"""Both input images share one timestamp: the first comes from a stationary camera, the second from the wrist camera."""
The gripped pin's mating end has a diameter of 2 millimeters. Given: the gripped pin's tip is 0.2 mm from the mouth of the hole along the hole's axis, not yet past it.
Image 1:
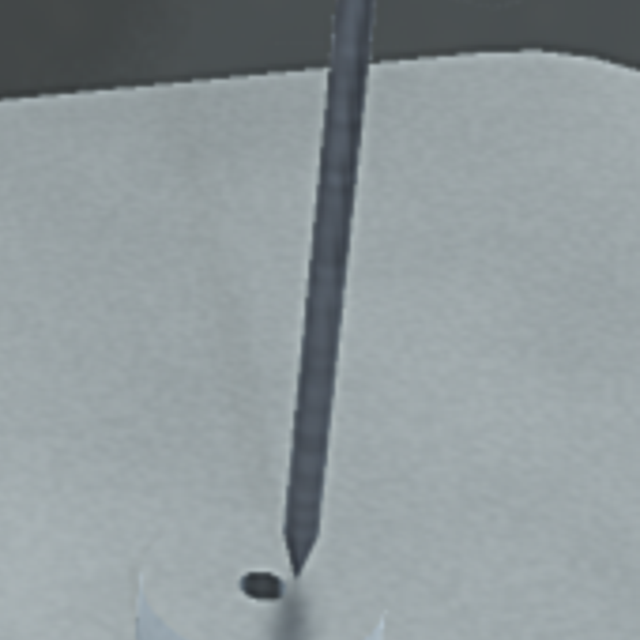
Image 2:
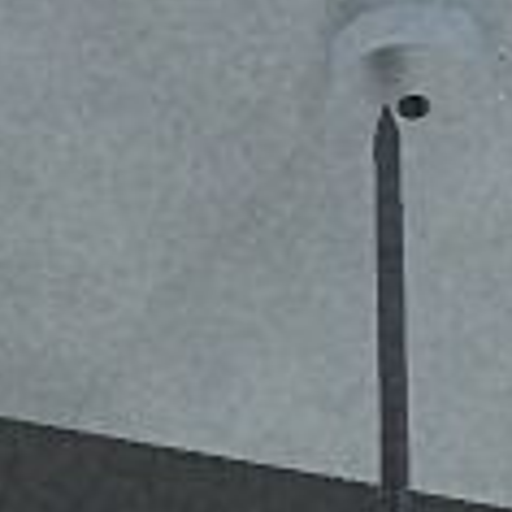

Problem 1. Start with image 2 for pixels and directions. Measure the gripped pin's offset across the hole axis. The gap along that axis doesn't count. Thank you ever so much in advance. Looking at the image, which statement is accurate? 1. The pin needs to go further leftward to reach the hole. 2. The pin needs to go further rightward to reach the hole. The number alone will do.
2
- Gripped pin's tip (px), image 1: (296, 576)
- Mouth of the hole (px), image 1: (262, 586)
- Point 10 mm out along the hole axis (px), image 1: (277, 436)
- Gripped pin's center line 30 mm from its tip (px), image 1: (345, 104)
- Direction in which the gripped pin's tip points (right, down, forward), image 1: [0.03, 0.87, 0.48]
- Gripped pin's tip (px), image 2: (386, 104)
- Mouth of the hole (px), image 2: (413, 107)
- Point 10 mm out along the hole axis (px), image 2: (417, 215)
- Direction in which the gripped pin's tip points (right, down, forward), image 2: [-0.02, -0.90, 0.43]
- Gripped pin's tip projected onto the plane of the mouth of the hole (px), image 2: (386, 103)
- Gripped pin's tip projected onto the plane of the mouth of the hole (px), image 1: (296, 578)
